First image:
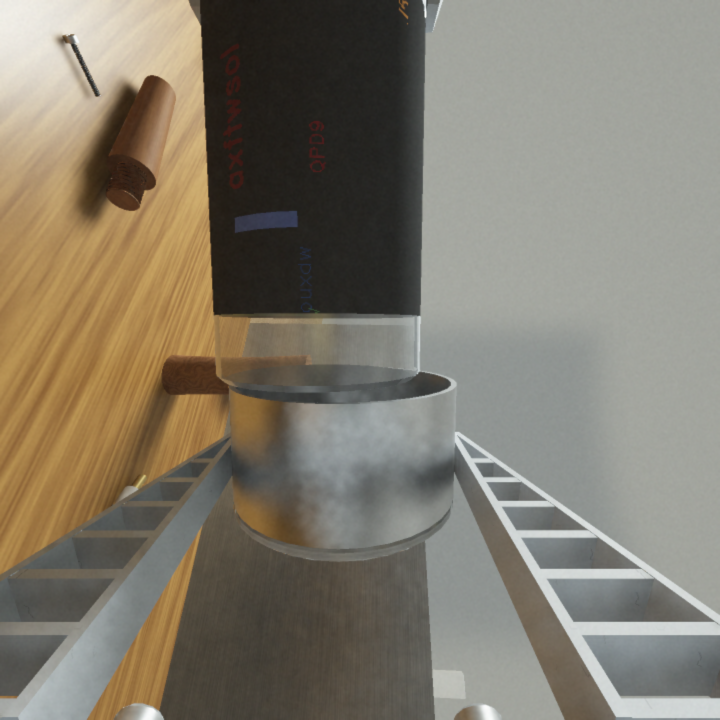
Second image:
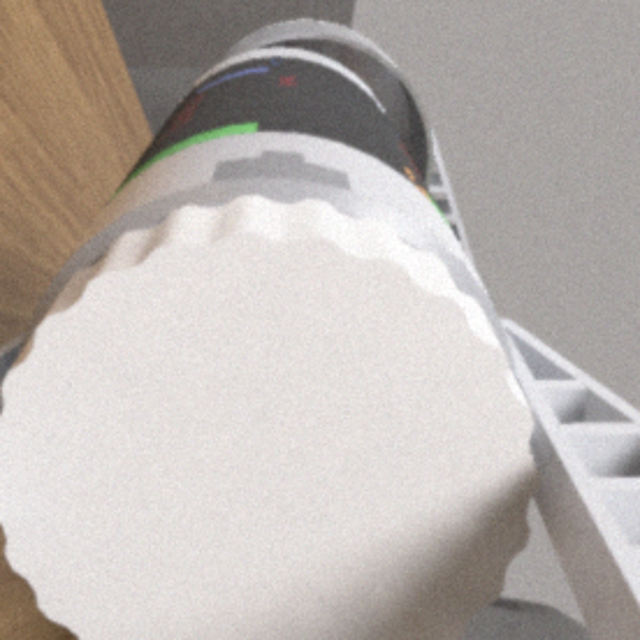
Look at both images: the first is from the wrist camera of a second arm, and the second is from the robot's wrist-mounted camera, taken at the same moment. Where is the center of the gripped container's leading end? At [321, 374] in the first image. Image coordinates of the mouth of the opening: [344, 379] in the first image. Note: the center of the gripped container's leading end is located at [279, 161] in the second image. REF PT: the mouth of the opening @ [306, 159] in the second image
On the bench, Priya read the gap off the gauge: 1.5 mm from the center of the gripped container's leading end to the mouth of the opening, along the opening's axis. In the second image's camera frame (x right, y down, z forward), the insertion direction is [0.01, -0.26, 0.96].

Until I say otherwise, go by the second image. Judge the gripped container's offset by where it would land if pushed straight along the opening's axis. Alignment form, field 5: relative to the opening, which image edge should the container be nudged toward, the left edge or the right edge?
Right edge
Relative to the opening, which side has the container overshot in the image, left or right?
Left
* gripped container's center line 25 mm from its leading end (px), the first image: [320, 298]
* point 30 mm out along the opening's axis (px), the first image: [344, 287]
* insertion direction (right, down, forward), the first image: [0.00, 0.99, 0.10]
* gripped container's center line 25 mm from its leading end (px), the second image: [278, 187]
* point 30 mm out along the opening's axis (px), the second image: [309, 191]
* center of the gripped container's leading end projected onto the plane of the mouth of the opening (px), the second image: [279, 159]
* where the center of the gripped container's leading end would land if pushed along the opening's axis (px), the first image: [321, 379]
